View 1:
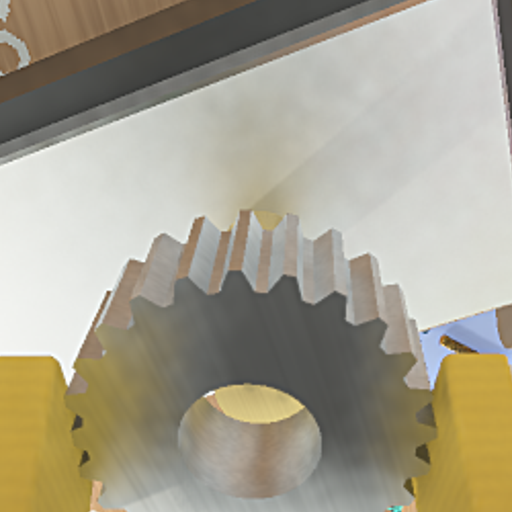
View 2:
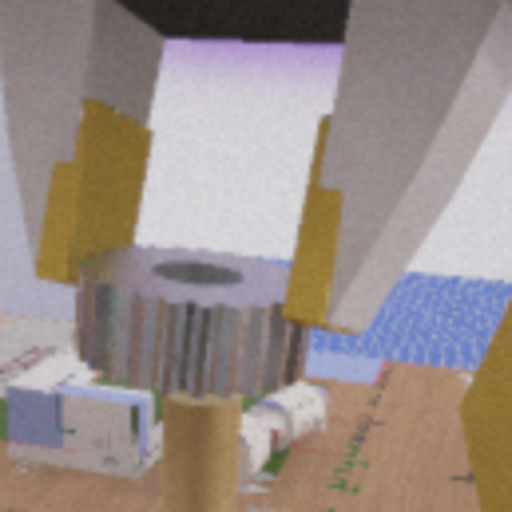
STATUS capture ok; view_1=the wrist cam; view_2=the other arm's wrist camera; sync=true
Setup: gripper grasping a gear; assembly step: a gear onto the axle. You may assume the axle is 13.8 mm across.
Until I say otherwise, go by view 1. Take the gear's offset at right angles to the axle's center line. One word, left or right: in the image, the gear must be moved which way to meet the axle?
right
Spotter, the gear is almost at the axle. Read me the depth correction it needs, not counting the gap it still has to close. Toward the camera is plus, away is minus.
-8.1 mm
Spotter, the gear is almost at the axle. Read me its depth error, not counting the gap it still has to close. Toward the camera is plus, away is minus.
+8.1 mm
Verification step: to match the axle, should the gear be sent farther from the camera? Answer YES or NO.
YES
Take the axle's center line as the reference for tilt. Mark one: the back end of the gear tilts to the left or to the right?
left
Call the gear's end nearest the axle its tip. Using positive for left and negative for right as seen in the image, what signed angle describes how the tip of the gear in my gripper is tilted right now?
-4°
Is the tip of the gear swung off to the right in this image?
Yes.
